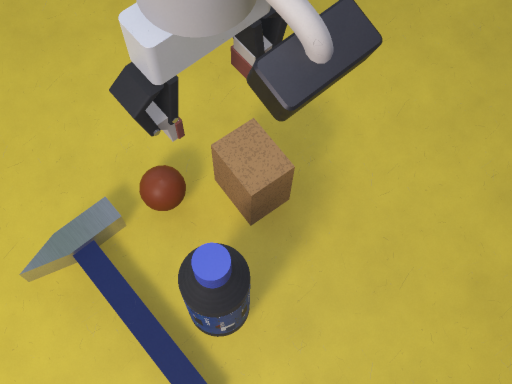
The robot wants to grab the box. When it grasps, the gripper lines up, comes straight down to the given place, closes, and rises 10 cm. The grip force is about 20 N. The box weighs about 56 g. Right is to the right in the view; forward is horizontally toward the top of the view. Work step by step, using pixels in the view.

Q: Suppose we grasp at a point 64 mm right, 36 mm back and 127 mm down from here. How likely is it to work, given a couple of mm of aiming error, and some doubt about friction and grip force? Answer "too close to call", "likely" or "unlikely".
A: Open fingertips: [259, 229] and [311, 187]
Their height above the table: 48 mm
Way in: clear.
Between the pads: nothing. They close 6 mm to the side of it.
Answer: unlikely
